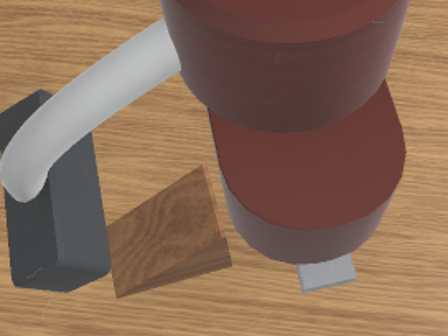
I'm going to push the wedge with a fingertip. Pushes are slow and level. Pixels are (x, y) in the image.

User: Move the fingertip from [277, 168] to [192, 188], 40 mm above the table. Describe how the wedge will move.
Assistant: It slides, and turns counterclockwise by about 10° (seen from above).
